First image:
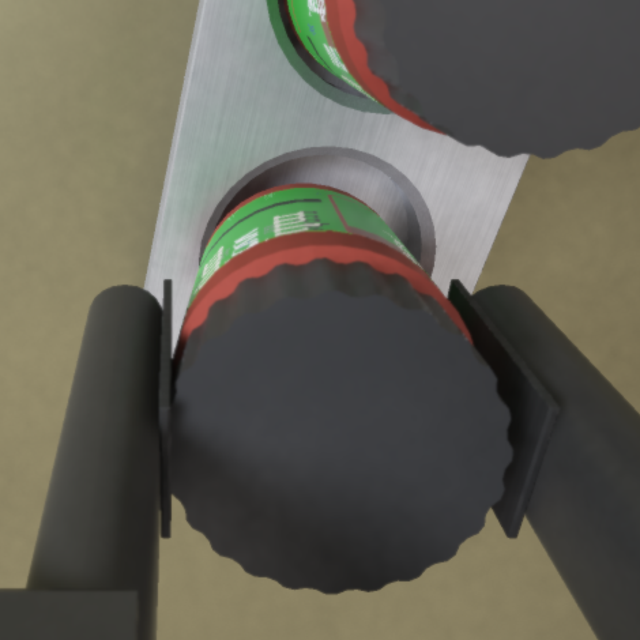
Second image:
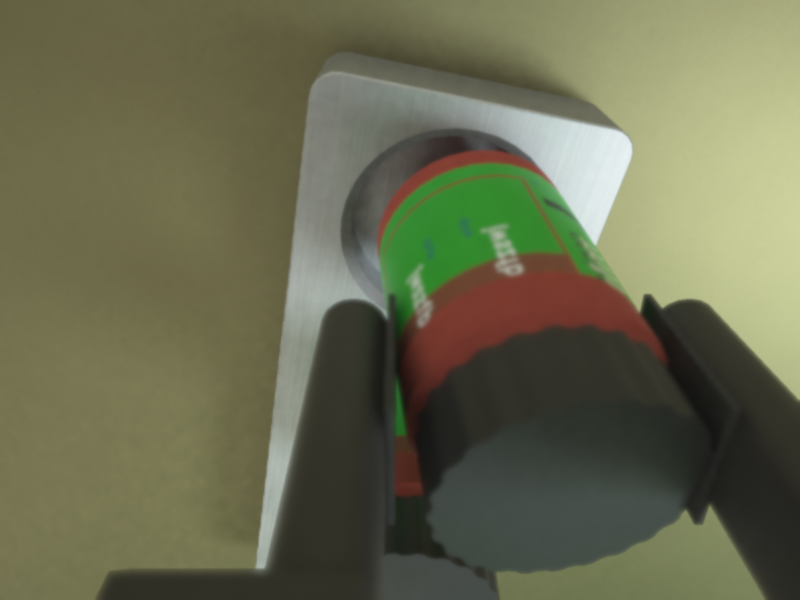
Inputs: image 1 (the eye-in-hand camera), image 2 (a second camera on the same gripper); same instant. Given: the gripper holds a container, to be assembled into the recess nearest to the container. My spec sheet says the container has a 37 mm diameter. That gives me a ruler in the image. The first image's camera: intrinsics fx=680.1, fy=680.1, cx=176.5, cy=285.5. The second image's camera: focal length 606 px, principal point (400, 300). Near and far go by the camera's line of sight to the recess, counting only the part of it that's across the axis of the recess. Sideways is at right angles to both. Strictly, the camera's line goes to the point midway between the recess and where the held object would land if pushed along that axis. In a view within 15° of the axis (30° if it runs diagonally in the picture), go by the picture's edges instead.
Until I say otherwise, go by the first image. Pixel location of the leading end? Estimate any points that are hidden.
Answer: (299, 280)
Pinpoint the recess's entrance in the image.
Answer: (316, 263)
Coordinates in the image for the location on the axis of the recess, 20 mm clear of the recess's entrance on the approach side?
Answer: (339, 311)
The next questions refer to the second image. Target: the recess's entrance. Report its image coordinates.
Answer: (449, 237)
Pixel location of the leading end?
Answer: (469, 233)
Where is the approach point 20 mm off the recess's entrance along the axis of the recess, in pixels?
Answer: (457, 286)
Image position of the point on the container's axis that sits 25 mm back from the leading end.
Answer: (499, 313)
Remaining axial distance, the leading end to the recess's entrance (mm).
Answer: 3 mm
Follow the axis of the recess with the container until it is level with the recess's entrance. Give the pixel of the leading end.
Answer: (467, 227)
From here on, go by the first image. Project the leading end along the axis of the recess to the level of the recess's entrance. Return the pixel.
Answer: (296, 274)
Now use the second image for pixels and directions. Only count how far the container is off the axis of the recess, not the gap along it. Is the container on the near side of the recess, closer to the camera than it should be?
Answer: Yes
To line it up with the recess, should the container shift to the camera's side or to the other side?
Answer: the other side
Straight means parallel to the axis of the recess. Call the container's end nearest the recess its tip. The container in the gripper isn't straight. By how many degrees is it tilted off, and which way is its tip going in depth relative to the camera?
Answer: 8.2°, tip toward the camera
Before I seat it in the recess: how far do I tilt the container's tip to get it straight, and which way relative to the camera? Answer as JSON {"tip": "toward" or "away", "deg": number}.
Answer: {"tip": "away", "deg": 8.2}
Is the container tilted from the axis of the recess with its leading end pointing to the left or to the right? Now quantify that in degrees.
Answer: 4.8° left
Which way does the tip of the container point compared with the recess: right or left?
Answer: Left
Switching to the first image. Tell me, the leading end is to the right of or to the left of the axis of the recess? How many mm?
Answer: 4 mm left
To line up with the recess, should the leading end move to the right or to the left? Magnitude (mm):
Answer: 4 mm right
